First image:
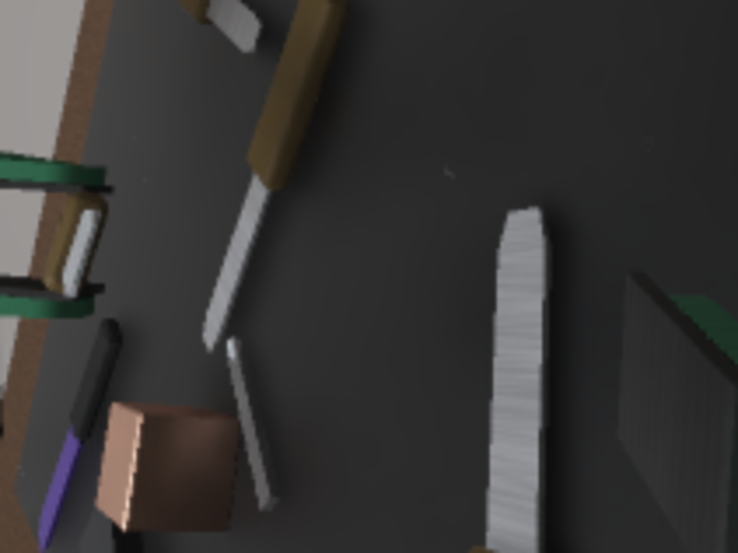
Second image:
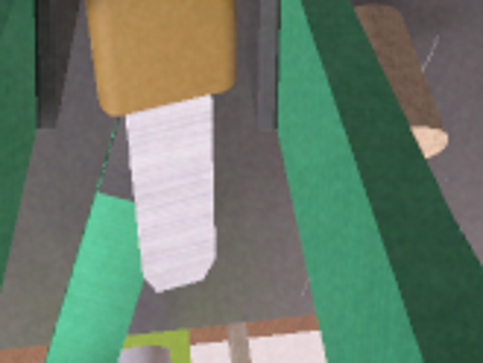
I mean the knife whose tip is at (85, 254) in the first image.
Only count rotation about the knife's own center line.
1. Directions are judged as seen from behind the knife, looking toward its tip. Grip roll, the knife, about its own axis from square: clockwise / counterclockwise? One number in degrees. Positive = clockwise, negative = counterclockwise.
-13
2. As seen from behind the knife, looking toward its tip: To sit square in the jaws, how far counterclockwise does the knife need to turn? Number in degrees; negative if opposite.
-13
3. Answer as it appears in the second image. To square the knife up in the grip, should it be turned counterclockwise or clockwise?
Clockwise
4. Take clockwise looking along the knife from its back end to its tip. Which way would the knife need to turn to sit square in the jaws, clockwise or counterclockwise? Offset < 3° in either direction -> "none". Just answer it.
Clockwise
